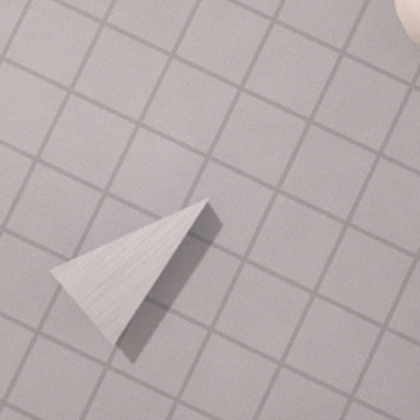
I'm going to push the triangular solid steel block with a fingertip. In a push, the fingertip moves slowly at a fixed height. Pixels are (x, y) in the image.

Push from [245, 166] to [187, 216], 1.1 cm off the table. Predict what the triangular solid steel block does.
It slides along with almost no turn.
